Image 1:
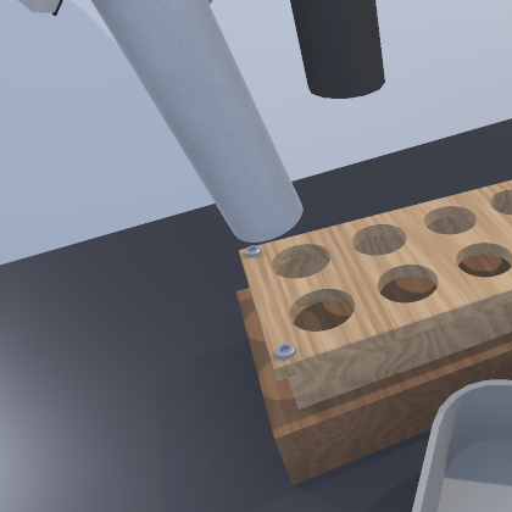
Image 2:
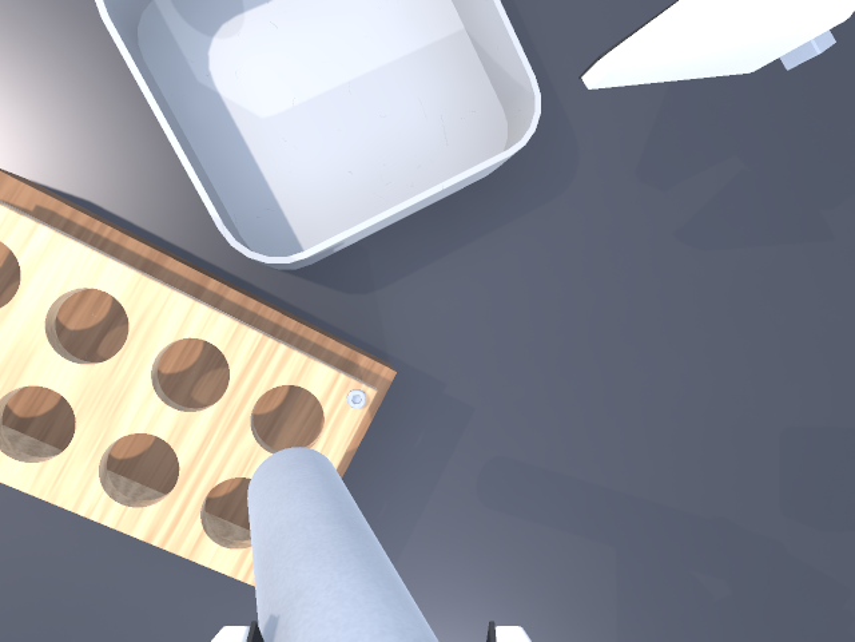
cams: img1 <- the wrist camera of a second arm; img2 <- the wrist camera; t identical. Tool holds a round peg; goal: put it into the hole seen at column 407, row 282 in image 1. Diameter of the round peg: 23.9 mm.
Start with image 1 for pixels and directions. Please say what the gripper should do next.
Tilt the round peg's tail end 9 degrees to the right and 6 degrees further from the camera, pivoting on its tip. Move the round peg 44 mm to the right and 1 mm further from the camera. Then slide it straight in.
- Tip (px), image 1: (267, 217)
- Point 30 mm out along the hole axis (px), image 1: (401, 218)
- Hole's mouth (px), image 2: (190, 375)
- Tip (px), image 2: (294, 491)
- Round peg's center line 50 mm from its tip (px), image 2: (327, 590)
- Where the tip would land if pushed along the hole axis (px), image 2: (303, 450)
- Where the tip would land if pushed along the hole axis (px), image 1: (293, 306)
